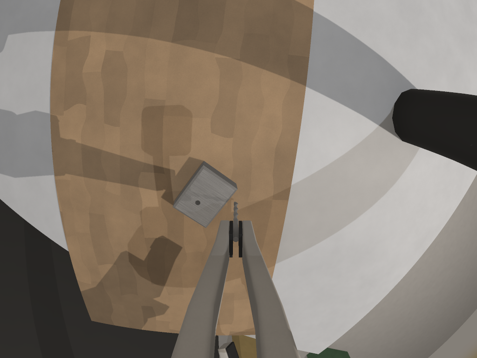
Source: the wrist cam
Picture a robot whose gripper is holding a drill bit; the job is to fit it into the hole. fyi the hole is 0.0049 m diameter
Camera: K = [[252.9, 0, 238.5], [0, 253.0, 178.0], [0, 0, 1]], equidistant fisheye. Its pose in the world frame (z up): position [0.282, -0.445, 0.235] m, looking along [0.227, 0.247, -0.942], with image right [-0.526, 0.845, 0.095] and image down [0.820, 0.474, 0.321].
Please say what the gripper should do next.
Tilt the drill bit's rear end 5° right, pivoting on its leading end. Move the drill bit 36.0 mm left and 1.4 mm towards the camera. Then guide it straight in.
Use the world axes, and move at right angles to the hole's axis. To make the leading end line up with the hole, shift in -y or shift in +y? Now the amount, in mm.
31.4 mm -y
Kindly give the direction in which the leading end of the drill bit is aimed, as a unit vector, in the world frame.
[-0.05, 0.07, -1.00]
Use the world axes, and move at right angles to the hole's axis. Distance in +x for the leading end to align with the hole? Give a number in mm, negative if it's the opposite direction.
17.8
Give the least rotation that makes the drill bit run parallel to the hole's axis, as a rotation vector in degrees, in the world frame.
[-4, -3, 0]
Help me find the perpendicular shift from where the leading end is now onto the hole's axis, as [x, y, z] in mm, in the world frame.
[17.8, -31.4, 0.0]
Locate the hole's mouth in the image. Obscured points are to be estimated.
(197, 202)
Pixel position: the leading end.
(236, 203)
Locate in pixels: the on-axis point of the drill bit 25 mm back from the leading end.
(235, 215)
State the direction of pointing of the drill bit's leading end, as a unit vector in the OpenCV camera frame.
[-0.01, -0.33, 0.95]
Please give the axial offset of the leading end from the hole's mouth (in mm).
0.3
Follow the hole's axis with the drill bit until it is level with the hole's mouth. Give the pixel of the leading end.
(235, 202)
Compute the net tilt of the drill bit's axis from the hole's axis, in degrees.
5
